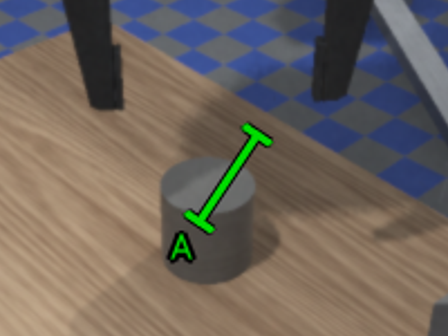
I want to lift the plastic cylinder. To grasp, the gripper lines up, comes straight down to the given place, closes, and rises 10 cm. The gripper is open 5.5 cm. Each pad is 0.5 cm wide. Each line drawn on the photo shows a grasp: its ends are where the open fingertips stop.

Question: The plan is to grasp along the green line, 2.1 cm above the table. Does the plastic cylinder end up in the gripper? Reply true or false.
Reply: false
